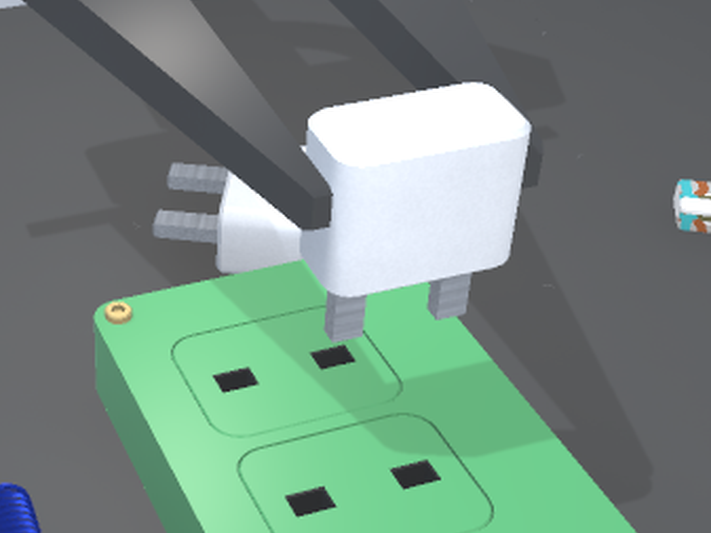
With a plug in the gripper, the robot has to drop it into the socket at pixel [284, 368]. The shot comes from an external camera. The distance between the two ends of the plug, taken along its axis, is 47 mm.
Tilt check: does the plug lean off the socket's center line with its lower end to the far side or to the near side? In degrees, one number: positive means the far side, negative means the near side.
0
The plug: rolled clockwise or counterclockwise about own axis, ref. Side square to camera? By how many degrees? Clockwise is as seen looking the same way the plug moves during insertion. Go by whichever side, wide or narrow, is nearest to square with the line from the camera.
Counterclockwise, 30 degrees
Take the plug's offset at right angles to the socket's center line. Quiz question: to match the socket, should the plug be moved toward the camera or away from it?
Away from it
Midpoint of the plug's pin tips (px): (394, 324)
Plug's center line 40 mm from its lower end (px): (415, 151)
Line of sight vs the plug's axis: 52 degrees
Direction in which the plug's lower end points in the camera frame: [0.02, 0.80, 0.59]
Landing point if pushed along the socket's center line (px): (385, 401)
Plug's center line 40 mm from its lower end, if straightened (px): (415, 151)
